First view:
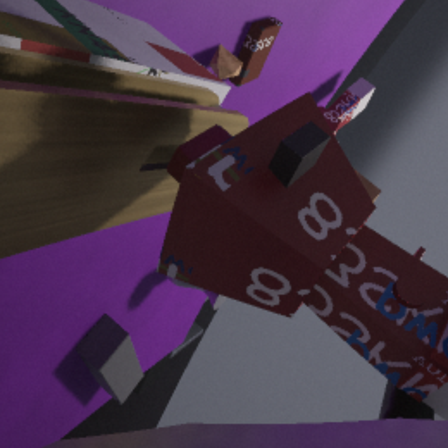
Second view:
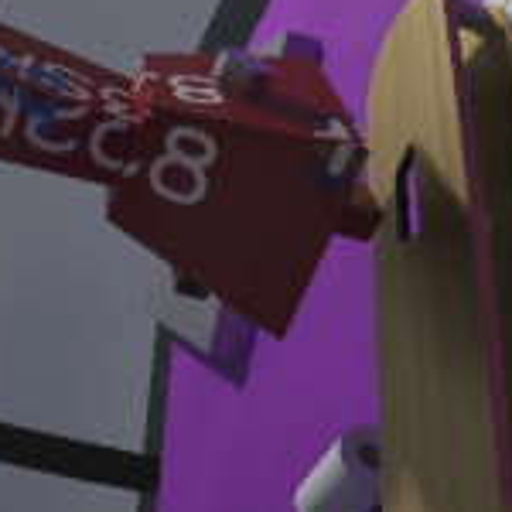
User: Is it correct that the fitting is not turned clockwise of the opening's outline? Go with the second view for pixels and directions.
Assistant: Yes
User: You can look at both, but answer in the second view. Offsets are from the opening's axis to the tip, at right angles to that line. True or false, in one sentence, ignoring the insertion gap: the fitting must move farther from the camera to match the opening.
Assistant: False, it must not move farther from the camera.
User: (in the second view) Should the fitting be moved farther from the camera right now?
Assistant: No
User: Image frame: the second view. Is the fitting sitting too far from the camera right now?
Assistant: Yes
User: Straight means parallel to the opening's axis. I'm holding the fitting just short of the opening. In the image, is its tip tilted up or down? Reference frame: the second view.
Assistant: Down
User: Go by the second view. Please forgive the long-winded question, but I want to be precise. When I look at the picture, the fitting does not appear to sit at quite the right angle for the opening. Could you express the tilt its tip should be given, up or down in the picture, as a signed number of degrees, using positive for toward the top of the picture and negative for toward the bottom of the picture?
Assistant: +2°
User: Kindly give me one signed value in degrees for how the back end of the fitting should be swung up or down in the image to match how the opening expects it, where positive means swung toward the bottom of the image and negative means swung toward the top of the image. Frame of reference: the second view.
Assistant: +2°
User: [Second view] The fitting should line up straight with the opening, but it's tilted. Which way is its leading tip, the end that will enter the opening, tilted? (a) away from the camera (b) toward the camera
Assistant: a
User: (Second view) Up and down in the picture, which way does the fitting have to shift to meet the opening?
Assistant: Up
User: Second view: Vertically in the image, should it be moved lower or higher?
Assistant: Higher
